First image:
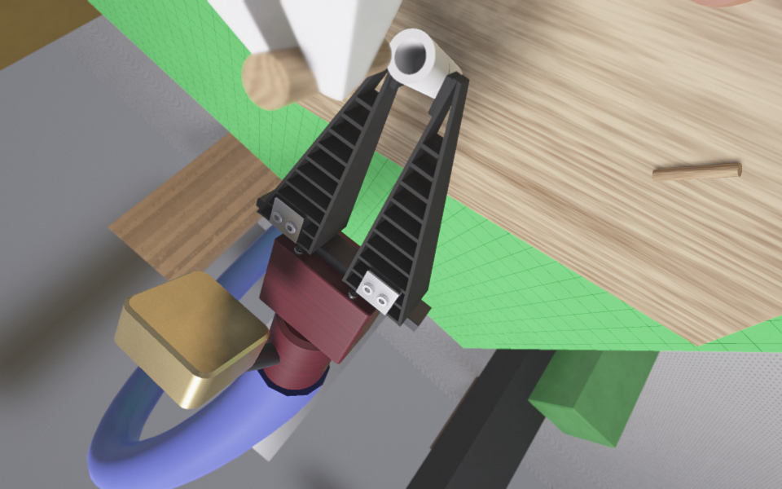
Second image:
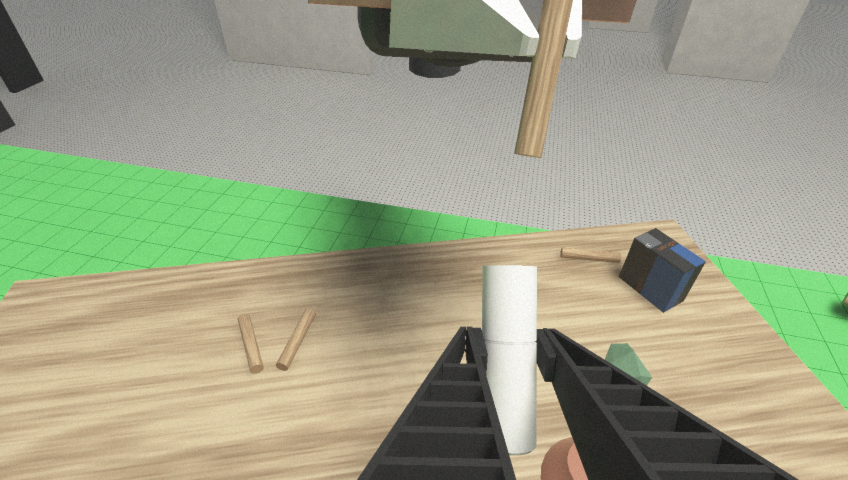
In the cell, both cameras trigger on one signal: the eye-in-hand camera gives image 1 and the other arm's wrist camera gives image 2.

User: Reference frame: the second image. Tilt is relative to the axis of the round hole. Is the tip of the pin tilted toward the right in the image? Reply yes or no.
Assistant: no
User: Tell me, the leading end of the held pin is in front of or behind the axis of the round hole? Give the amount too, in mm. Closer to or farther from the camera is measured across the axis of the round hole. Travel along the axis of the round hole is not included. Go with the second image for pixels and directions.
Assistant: 2.7 mm in front
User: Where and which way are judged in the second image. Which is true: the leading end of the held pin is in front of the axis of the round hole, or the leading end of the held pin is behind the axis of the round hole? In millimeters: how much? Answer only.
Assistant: 2.7 mm in front
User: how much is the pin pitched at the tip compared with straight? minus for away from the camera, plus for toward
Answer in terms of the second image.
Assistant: -11.9°
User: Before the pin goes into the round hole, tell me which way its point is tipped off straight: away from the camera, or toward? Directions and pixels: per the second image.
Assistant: Away
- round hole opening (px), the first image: (410, 56)
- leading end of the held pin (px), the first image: (376, 54)
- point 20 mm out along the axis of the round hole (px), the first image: (385, 39)
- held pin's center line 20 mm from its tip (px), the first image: (334, 64)
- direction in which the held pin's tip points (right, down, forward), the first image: [0.34, -0.48, 0.81]
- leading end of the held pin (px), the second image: (527, 155)
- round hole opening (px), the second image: (509, 266)
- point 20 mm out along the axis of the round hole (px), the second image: (510, 193)
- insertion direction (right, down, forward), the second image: [-0.02, 1.00, -0.08]
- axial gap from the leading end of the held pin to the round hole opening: 29.7 mm
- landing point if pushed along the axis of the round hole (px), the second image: (527, 266)
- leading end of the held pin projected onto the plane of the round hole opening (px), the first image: (414, 76)
